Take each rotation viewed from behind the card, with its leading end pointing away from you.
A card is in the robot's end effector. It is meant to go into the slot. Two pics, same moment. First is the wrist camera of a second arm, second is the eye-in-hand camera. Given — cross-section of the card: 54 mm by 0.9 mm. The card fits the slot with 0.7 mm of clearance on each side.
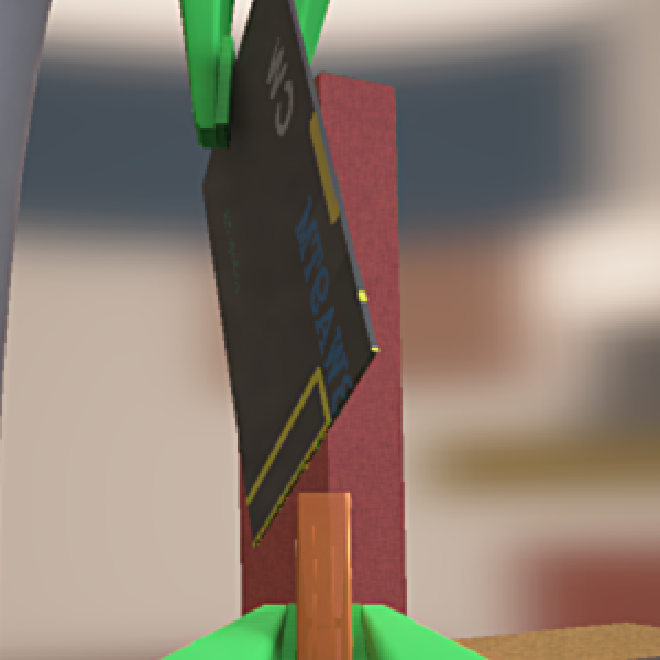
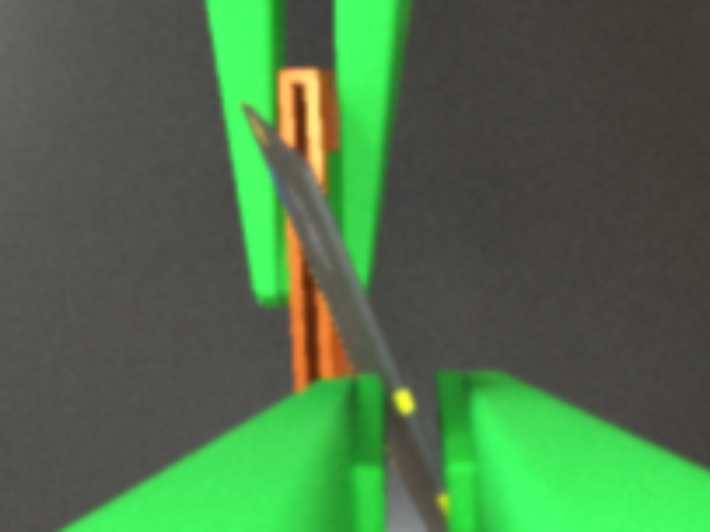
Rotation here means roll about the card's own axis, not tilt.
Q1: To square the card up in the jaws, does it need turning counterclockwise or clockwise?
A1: Clockwise

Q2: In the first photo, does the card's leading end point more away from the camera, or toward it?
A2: Toward
